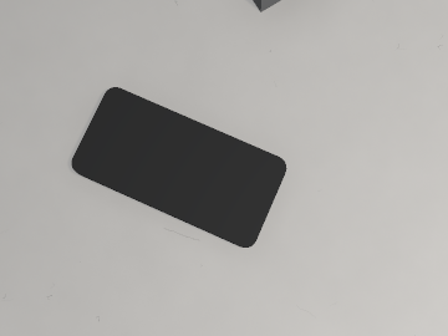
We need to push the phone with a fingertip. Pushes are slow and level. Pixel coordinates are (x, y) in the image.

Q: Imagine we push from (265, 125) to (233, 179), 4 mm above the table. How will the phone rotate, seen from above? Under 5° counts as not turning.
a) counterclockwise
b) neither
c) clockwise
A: c
